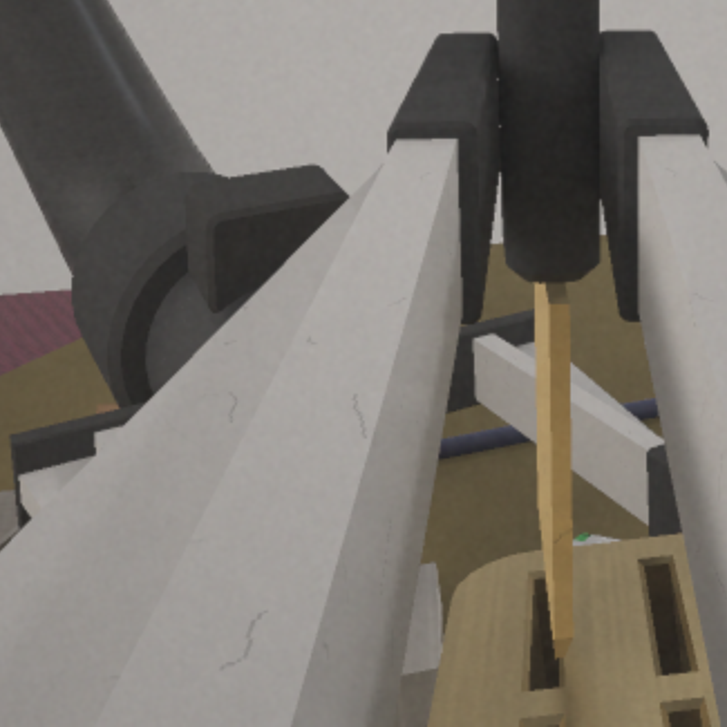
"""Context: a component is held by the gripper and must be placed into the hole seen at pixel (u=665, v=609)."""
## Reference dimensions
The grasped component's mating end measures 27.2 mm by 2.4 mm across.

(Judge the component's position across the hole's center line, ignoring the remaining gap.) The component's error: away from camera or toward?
Toward the camera.

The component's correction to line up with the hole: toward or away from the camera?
Away
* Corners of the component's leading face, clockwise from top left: (546, 580), (554, 580), (564, 657), (555, 658)
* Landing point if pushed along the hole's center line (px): (556, 629)

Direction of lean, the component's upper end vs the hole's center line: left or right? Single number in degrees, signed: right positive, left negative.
+6

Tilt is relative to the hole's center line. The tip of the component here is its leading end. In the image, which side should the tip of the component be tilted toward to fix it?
Right

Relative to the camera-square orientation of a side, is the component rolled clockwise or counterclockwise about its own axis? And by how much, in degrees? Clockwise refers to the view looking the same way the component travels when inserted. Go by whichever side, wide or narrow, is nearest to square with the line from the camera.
Counterclockwise, 4°
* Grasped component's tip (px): (554, 617)

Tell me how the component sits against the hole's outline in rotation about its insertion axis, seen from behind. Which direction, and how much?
Counterclockwise, 4 degrees

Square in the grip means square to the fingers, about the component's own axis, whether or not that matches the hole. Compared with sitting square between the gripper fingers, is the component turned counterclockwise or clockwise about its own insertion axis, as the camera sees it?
Counterclockwise

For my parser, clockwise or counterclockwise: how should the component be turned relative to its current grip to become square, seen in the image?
clockwise

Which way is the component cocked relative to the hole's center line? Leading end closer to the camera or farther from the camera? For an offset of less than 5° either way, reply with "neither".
Farther

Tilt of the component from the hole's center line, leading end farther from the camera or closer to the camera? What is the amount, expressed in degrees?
Farther, 11°
